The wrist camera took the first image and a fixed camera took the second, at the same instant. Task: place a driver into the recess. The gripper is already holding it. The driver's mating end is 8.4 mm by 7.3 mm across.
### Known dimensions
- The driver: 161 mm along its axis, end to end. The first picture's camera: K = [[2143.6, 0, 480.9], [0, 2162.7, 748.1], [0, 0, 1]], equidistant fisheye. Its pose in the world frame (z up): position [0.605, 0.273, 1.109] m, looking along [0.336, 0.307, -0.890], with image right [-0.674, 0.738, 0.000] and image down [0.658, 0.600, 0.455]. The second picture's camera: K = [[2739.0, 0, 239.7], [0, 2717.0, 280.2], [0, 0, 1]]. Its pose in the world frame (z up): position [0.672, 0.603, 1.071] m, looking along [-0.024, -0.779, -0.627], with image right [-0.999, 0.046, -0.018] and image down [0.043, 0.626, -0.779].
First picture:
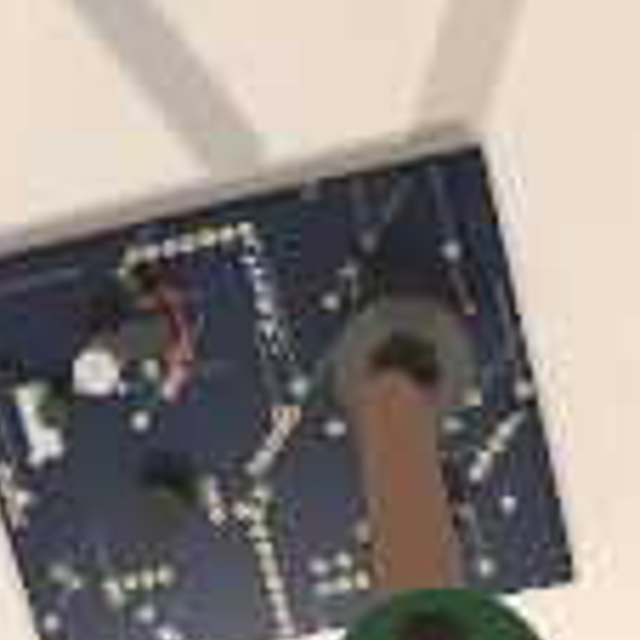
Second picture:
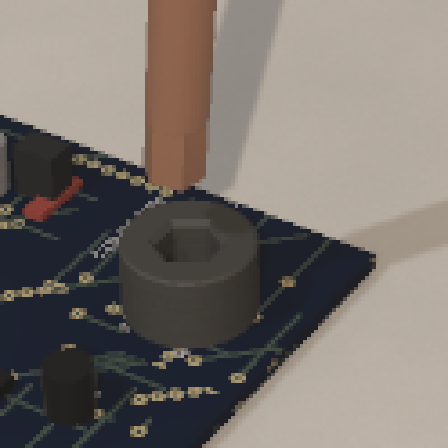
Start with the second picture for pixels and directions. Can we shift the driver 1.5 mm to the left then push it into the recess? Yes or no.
No. That move goes the wrong way. Swing the driver's rear end 4° to the left and 3° away from the viewer, pivoting on its leading end. Roll it 12° anticlockwise, as seen from its rear end. Move the driver 1.5 mm to the right. Then push it straight in.
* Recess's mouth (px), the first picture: (403,366)
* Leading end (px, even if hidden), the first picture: (390,400)
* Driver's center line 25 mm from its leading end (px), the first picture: (401,467)
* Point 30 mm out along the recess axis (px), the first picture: (394,445)
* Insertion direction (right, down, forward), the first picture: [0.00, -0.46, 0.89]
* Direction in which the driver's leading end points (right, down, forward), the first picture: [-0.09, -0.44, 0.89]
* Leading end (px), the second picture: (173,174)
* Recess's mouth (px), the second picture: (188,240)
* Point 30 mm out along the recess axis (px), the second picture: (181,51)
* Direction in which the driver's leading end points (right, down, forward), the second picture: [-0.05, 0.74, 0.67]
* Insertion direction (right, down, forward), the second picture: [0.02, 0.78, 0.63]
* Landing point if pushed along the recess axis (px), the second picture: (176,239)
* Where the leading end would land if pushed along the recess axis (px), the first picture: (393,374)
